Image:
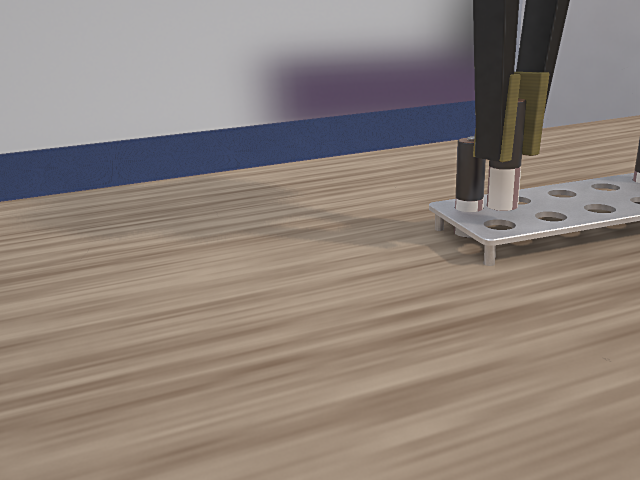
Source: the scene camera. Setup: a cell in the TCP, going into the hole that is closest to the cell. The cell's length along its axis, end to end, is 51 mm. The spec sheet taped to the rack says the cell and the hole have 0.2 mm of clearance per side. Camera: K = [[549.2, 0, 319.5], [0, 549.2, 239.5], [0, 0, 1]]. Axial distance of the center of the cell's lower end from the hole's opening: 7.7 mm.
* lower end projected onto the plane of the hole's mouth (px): (501, 221)
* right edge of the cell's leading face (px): (517, 207)
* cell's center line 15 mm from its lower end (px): (504, 176)
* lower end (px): (502, 206)
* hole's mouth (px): (499, 224)
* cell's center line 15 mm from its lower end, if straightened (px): (504, 176)
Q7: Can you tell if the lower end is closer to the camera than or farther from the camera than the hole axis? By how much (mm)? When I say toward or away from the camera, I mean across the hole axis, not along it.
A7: 4.1 mm farther
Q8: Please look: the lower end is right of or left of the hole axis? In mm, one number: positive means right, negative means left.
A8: 0.6
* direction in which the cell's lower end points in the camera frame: [0.06, 0.93, 0.37]
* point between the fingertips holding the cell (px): (506, 155)
